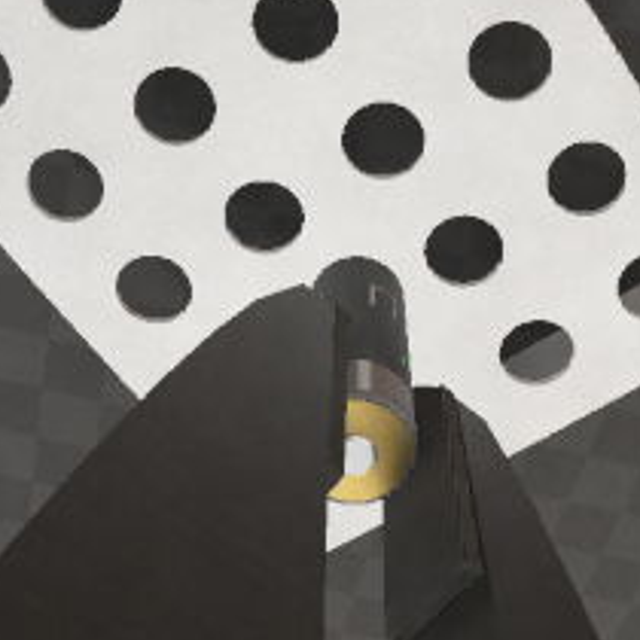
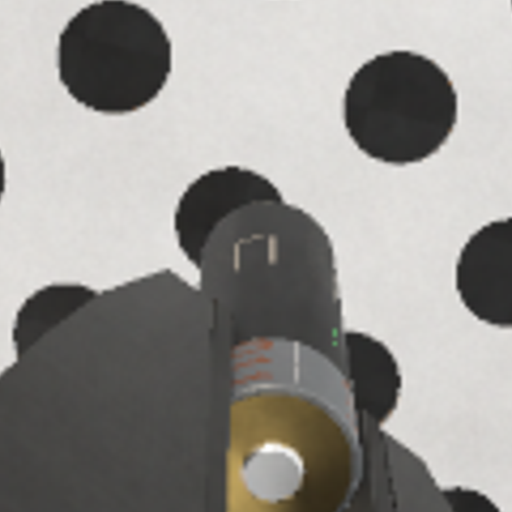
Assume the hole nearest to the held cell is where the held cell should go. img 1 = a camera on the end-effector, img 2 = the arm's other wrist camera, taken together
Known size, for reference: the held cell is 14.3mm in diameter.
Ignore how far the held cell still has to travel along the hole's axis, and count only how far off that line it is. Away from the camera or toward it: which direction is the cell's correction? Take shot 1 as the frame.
Toward the camera.
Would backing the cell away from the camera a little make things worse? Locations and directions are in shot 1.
Yes
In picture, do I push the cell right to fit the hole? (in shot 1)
Yes
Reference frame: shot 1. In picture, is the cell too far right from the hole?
No
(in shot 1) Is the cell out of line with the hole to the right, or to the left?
left
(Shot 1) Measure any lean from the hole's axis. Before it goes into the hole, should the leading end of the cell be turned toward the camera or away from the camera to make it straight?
toward
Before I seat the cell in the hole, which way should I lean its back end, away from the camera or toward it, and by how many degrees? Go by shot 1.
Away from the camera, by 8.9 degrees.
